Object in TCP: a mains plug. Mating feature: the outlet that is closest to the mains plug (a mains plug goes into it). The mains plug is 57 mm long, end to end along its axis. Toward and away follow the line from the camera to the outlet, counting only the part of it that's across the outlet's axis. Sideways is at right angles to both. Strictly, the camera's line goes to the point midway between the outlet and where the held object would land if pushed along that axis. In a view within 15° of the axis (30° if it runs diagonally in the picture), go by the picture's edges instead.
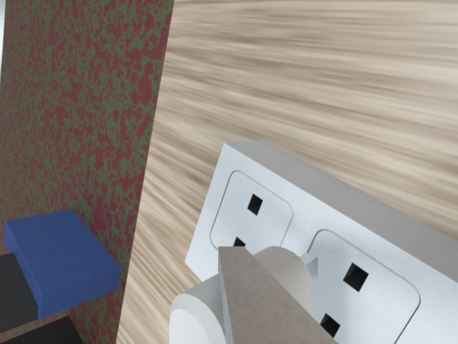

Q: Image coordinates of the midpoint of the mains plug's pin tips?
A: (312, 297)
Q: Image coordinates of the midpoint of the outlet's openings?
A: (341, 302)
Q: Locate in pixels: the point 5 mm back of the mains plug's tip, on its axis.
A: (305, 303)
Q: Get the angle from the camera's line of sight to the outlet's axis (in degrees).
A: 33.4 deg
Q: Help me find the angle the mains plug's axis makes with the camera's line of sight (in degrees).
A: 36.2 deg
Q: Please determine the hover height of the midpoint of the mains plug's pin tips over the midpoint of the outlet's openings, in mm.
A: 9.9 mm
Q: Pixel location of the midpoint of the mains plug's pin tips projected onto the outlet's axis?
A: (328, 314)
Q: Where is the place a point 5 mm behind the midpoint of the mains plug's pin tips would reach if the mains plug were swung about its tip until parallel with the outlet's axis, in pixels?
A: (305, 302)
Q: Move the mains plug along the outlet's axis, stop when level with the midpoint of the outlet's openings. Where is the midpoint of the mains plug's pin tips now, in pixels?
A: (326, 286)
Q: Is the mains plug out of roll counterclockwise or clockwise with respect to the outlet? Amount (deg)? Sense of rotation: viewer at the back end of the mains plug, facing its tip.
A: Counterclockwise, 22.8 deg
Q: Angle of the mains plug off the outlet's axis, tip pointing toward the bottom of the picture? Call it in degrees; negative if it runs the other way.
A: -2.0
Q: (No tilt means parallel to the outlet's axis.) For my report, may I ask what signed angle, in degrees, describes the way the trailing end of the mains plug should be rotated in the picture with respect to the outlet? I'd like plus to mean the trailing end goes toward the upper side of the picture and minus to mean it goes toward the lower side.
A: +2.0°
